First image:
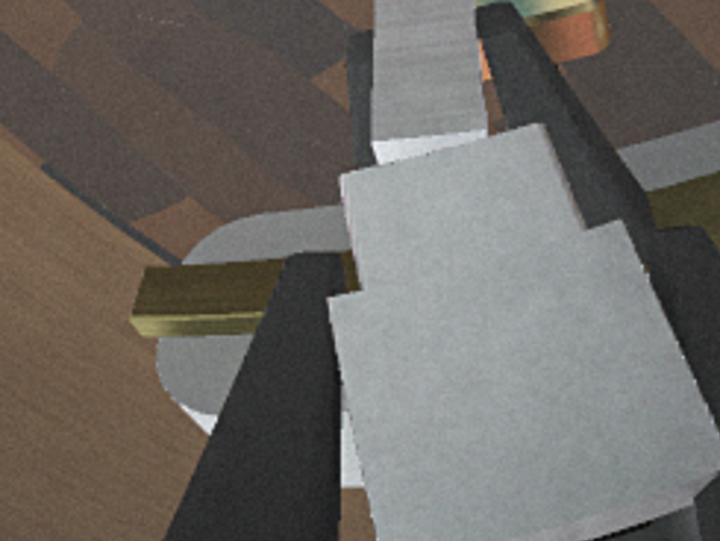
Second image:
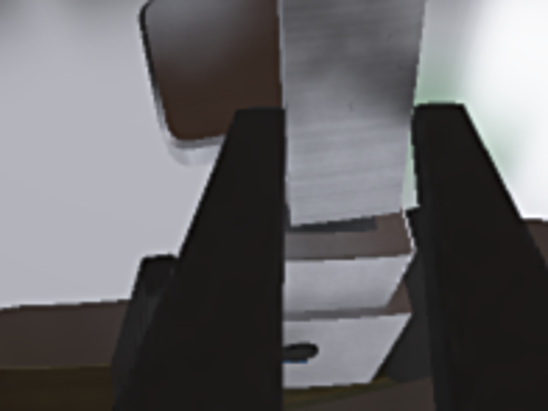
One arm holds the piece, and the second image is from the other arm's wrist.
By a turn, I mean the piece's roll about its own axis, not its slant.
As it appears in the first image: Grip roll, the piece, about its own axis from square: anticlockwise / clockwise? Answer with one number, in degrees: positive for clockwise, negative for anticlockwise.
-7
